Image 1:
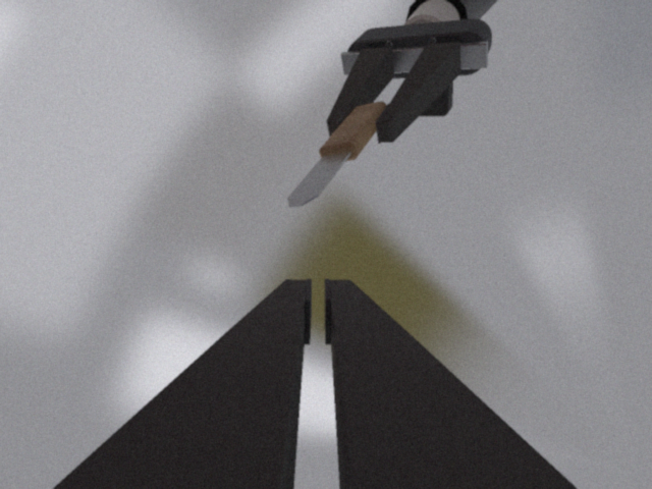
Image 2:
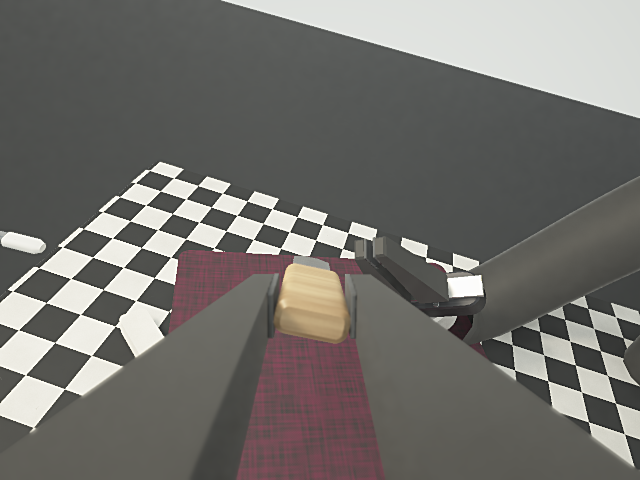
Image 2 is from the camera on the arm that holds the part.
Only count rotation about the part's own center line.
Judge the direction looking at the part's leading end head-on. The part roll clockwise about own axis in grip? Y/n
no
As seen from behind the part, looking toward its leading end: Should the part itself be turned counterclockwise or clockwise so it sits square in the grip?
counterclockwise
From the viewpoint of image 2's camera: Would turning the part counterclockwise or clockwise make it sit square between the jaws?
counterclockwise
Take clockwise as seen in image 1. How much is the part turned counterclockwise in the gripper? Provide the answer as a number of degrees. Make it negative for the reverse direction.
12
